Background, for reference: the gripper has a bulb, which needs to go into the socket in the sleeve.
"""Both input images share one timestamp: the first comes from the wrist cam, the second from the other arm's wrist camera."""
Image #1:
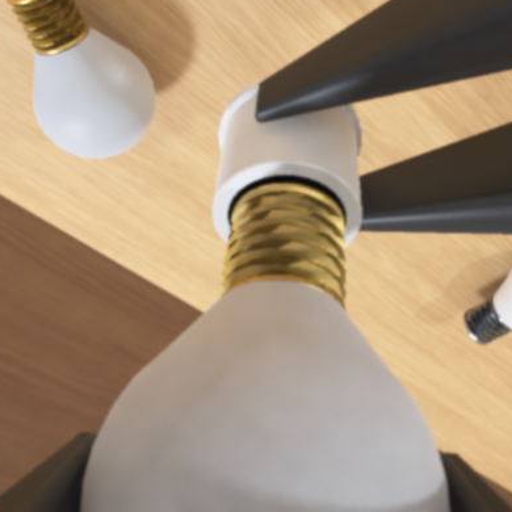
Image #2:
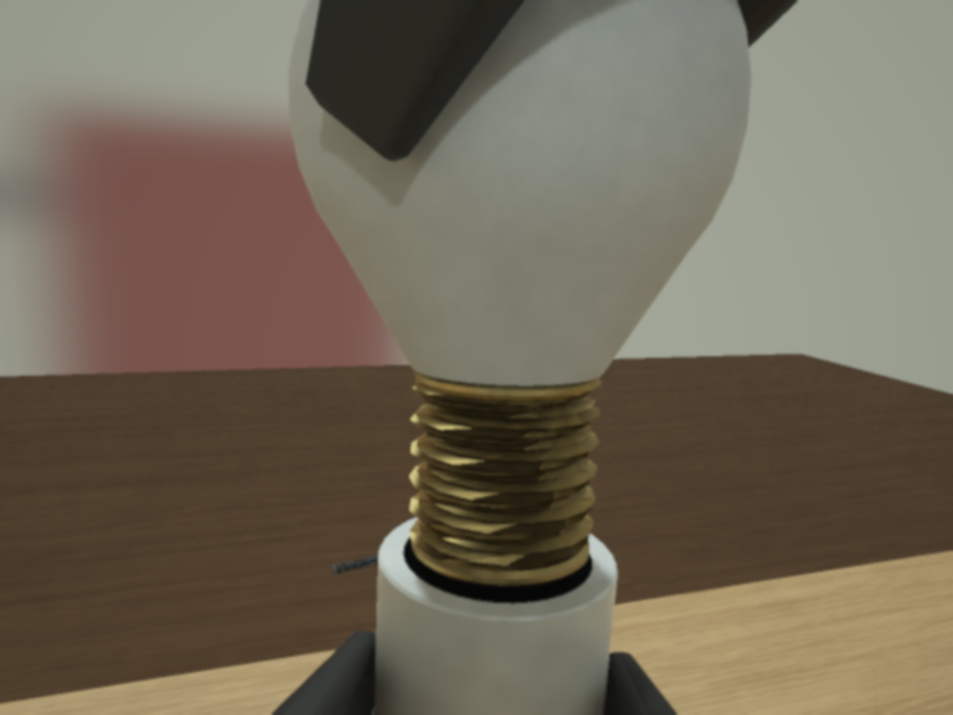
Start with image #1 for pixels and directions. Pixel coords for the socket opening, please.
(286, 218)
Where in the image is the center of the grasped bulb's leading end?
(288, 220)
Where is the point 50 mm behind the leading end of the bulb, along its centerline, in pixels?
(270, 440)
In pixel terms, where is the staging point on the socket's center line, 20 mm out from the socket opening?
(283, 289)
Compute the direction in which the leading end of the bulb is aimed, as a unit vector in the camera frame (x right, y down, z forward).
[0.07, -0.72, 0.69]
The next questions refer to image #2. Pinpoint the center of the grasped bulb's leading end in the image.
(500, 548)
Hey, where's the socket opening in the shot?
(497, 552)
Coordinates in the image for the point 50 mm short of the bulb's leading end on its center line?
(513, 185)
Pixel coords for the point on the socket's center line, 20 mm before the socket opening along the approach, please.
(506, 417)
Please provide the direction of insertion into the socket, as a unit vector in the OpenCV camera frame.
[-0.05, 0.98, 0.20]
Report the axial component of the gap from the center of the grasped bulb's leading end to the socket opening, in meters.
0.001 m
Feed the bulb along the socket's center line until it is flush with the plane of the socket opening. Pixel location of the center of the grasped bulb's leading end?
(499, 554)
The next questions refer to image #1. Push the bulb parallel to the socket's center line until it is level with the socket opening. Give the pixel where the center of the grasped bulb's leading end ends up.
(288, 217)
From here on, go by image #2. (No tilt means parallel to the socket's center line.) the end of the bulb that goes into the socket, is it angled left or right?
right
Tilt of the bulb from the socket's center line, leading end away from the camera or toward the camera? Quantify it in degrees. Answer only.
Toward, 3°
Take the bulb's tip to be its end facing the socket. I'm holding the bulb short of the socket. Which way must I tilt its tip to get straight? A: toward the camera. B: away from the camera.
B
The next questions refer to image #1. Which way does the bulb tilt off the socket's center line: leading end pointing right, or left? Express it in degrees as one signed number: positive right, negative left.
2
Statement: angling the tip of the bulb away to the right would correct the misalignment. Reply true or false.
false
